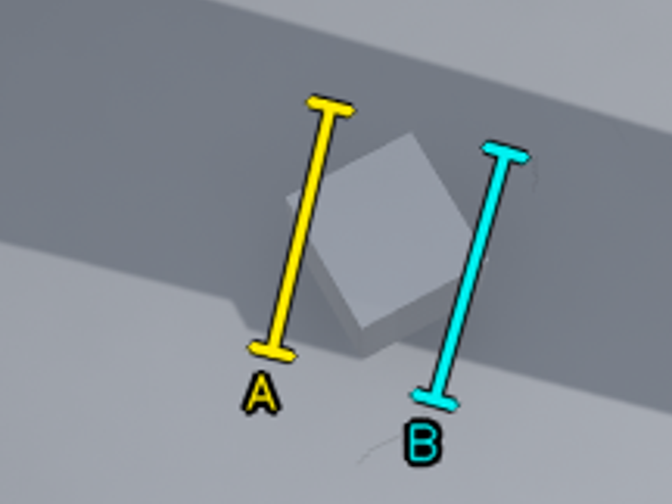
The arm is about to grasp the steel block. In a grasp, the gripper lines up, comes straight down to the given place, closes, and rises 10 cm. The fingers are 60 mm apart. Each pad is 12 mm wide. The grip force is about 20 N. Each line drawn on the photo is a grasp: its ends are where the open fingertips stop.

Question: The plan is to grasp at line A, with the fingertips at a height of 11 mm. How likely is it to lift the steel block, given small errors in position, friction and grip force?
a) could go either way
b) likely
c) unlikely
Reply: c
